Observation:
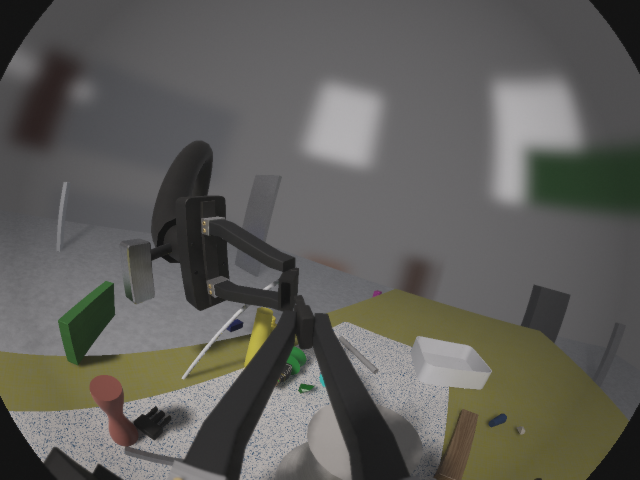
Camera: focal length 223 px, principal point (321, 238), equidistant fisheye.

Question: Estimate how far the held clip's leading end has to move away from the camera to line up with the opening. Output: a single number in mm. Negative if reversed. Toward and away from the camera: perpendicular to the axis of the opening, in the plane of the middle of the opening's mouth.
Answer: -0.6
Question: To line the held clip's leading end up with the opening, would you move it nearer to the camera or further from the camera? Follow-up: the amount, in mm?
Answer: nearer, 0.6 mm
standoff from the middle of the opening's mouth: 7.5 mm
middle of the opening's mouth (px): (285, 296)
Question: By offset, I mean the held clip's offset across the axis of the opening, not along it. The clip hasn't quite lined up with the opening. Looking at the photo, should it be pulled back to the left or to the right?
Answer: It should be pulled back to the left.
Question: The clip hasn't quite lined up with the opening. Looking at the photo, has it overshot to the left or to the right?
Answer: It has overshot to the right.
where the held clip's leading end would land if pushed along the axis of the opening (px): (299, 301)
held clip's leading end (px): (297, 306)
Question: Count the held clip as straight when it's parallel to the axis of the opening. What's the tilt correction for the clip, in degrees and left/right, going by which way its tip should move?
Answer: 18° right
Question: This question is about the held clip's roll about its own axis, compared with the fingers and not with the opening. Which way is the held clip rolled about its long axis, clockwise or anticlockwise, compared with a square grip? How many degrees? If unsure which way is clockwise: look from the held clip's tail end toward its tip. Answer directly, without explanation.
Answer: anticlockwise, 1°
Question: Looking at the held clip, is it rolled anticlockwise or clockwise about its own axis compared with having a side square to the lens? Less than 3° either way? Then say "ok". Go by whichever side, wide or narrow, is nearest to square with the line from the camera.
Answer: clockwise
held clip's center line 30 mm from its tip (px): (306, 331)
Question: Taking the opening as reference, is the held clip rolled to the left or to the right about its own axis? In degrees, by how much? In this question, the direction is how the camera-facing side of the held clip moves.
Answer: left, 1°
